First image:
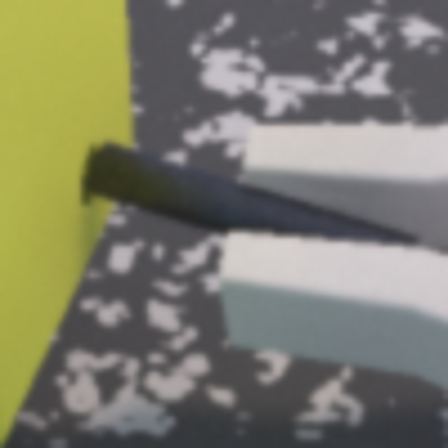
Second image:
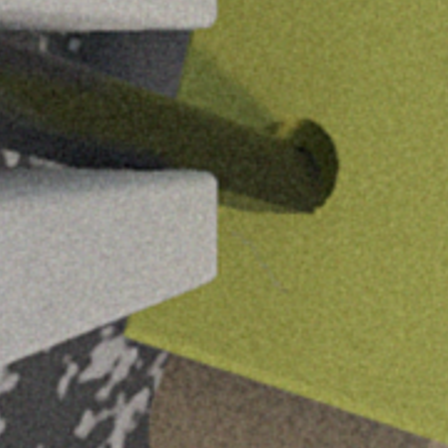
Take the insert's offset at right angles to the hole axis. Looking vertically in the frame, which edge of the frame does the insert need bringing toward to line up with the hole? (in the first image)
The bottom edge
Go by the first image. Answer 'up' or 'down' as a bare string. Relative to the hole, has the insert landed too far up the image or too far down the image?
up
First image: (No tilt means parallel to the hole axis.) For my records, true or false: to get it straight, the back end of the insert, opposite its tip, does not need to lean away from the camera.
False
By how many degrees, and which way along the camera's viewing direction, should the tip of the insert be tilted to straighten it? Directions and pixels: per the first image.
2° toward the camera
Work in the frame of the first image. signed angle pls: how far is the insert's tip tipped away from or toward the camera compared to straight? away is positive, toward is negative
+2°
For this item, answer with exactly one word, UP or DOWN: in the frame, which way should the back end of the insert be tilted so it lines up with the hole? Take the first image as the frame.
UP
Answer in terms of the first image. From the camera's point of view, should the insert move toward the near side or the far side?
Toward the near side.
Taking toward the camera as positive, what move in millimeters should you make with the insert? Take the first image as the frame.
1.4 mm
